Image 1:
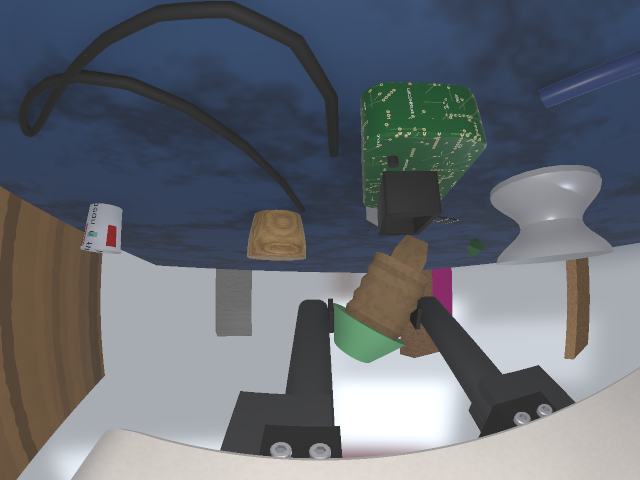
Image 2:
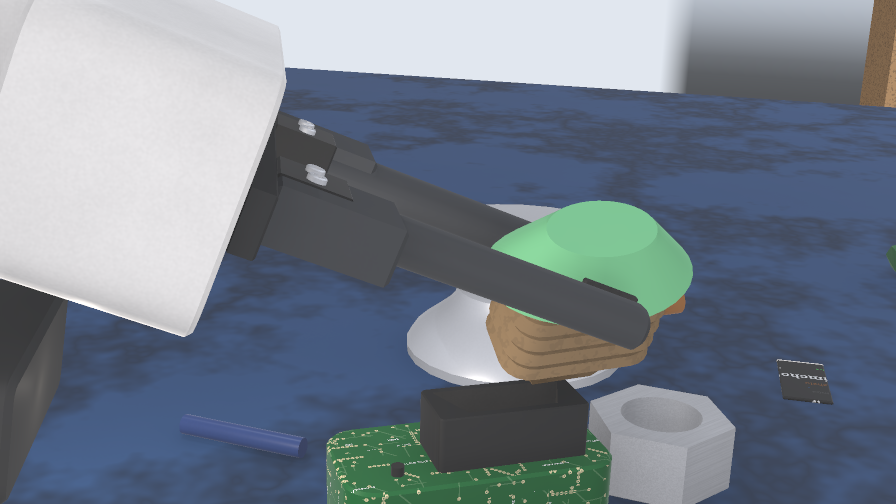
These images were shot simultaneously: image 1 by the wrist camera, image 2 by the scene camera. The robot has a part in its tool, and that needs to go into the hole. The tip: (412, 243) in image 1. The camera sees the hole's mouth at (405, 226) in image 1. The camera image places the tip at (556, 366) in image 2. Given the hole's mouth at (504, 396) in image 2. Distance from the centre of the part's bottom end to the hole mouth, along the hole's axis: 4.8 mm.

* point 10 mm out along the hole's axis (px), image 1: (406, 250)
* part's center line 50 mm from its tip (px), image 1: (360, 337)
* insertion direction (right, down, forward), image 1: [0.00, -0.99, 0.16]
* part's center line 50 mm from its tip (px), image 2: (595, 248)
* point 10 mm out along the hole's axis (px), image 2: (506, 363)
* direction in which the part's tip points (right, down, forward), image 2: [-0.13, 0.68, 0.72]
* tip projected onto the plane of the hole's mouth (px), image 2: (555, 381)
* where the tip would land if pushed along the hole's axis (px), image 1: (412, 233)
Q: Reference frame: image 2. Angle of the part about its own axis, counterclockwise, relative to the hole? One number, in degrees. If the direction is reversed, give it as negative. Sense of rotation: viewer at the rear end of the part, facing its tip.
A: 0
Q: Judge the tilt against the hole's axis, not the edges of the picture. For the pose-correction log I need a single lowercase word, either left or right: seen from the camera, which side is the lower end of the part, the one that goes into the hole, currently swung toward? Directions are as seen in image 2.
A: left
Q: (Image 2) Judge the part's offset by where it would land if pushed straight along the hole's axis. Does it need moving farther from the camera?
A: No.
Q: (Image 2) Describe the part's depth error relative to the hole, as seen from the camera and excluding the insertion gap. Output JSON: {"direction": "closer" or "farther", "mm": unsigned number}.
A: {"direction": "farther", "mm": 12.7}
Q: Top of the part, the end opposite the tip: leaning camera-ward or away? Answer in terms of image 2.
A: Camera-ward
